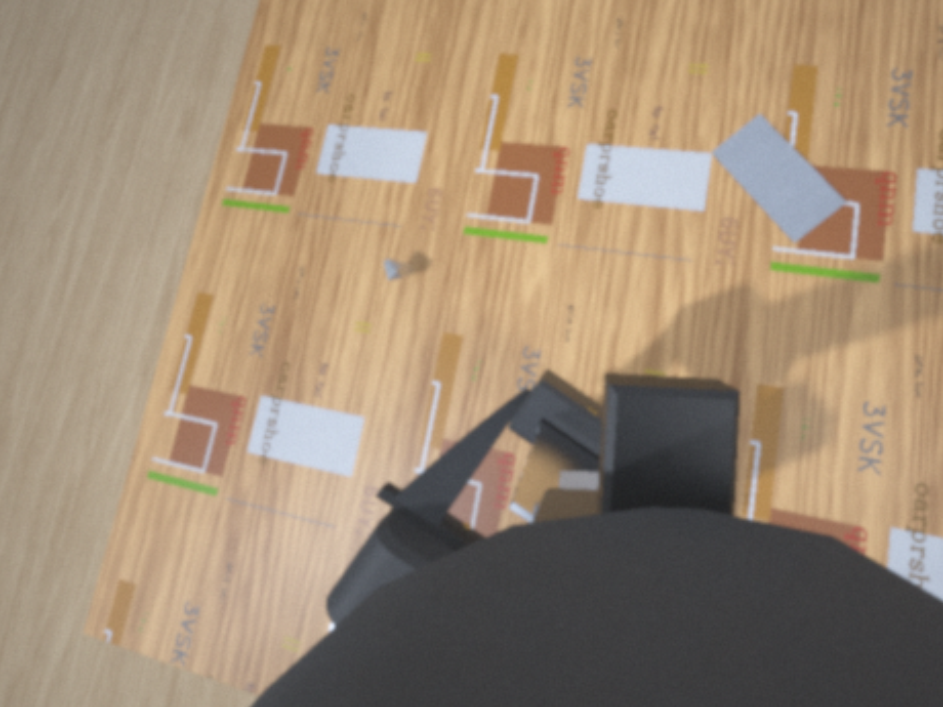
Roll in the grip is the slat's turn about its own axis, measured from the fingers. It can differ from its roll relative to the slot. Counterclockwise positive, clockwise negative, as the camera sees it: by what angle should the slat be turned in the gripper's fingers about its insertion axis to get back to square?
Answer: 31.1°
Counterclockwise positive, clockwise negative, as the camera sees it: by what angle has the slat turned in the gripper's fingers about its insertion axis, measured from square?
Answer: -31.1°
